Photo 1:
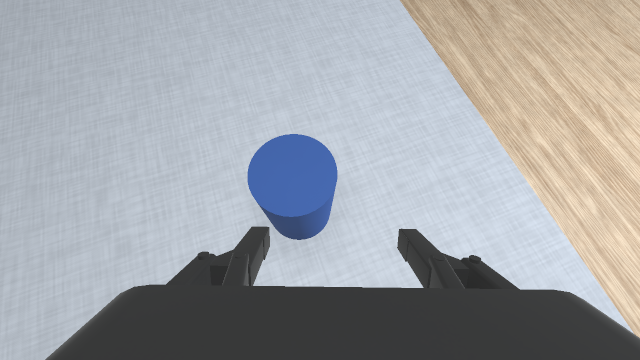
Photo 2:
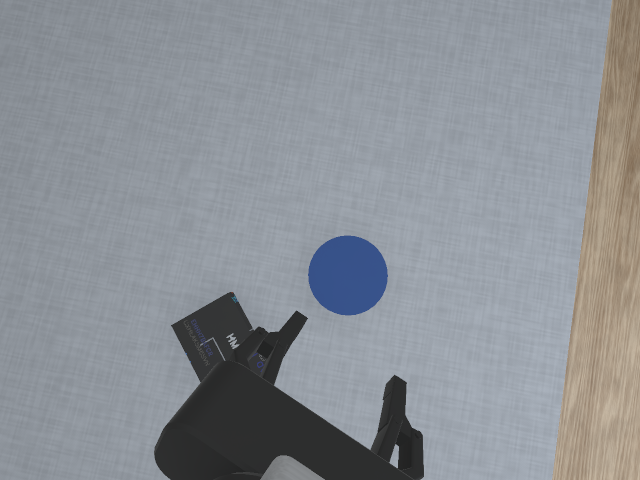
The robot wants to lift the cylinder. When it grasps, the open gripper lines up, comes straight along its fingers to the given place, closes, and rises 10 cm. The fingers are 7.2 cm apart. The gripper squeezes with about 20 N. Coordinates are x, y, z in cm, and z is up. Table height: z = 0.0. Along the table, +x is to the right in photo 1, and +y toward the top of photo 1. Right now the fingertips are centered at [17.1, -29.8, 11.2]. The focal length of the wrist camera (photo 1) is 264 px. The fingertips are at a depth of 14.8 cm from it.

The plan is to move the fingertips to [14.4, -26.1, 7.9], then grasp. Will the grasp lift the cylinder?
Yes
